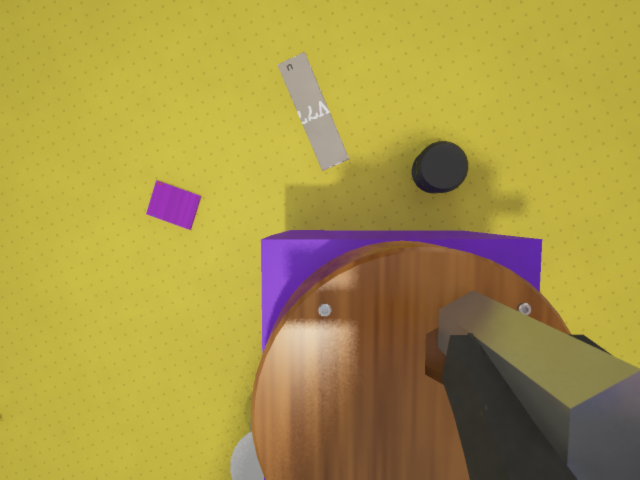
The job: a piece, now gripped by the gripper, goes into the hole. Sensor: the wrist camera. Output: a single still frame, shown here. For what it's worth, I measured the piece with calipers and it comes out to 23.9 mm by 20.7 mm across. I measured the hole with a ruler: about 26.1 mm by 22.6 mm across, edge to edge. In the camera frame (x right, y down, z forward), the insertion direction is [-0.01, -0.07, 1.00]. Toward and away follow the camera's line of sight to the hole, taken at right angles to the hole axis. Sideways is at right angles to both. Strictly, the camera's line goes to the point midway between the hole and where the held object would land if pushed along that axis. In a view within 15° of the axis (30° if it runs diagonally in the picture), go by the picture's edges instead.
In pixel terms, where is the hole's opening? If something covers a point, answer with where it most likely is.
(461, 354)

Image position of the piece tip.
(471, 328)

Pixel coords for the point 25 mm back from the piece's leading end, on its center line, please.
(523, 365)

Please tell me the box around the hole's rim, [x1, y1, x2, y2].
[425, 316, 497, 391]

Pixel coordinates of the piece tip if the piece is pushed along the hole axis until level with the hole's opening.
(469, 326)

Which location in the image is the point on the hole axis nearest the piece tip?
(462, 355)
